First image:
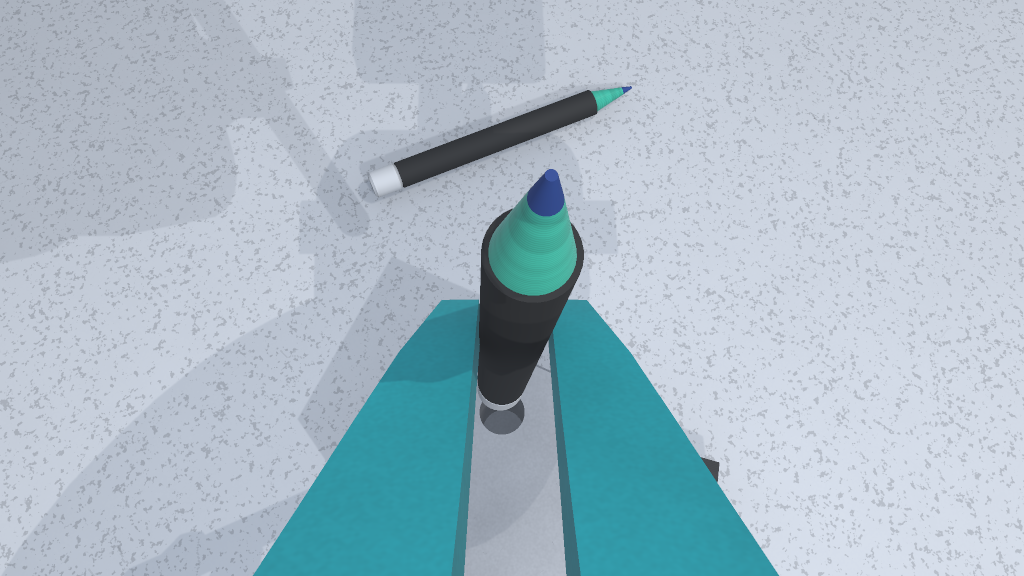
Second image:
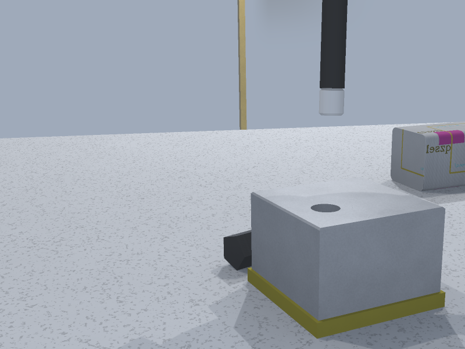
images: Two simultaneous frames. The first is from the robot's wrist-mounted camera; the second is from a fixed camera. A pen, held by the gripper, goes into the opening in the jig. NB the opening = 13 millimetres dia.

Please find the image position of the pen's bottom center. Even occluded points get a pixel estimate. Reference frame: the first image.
(500, 388)
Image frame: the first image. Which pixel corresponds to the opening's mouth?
(502, 411)
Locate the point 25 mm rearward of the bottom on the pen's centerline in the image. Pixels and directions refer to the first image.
(504, 370)
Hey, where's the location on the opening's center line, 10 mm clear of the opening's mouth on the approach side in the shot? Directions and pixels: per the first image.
(501, 404)
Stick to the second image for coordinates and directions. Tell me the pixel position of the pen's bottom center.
(331, 115)
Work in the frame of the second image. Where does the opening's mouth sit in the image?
(325, 208)
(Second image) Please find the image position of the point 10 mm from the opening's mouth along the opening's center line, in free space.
(325, 186)
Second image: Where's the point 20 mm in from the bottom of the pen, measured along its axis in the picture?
(332, 68)
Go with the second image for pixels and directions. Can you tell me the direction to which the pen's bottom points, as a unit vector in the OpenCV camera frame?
[-0.01, 0.99, 0.13]
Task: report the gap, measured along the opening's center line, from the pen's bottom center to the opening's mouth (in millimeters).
40.7
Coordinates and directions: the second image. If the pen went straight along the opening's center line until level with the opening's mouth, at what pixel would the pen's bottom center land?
(329, 206)
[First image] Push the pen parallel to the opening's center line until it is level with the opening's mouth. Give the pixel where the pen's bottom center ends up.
(502, 423)
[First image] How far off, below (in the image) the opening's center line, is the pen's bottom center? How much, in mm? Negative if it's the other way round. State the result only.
3.3
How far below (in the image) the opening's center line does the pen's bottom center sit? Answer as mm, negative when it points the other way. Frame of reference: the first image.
3.3
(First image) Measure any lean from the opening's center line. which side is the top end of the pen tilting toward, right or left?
right
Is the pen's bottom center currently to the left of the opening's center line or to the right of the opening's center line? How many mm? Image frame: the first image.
0.1 mm right
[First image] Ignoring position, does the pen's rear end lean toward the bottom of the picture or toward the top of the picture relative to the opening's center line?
Down
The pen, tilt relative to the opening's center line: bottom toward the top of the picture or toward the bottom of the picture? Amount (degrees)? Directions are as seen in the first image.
6° up
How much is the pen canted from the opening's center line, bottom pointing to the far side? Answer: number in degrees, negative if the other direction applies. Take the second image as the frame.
-7
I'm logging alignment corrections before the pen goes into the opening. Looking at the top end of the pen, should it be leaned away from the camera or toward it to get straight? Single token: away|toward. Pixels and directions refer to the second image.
toward
